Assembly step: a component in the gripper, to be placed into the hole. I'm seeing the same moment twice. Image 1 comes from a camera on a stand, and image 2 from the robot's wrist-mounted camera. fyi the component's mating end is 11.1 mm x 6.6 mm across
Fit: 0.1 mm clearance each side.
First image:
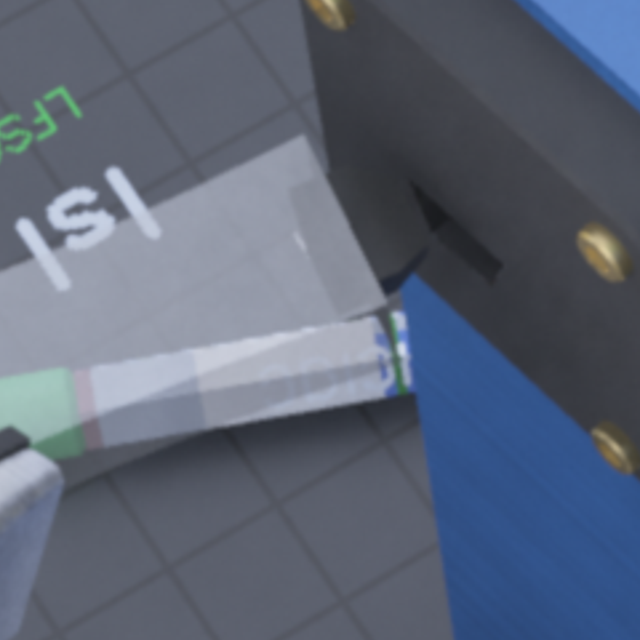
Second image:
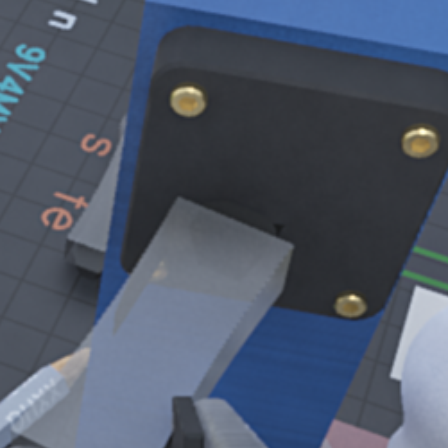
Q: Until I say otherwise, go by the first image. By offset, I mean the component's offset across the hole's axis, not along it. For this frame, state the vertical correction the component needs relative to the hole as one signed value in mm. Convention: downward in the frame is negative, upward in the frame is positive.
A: -3 mm
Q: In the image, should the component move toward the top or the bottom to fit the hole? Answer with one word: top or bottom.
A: bottom
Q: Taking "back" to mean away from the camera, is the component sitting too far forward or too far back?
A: too far forward
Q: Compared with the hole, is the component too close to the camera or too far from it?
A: Too close
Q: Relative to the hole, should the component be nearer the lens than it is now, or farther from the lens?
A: Farther
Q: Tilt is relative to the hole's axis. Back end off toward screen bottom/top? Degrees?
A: Toward screen top, 18°
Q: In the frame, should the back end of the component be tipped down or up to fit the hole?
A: down
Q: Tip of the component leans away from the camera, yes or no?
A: No
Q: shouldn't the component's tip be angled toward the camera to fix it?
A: no
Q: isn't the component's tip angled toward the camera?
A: yes
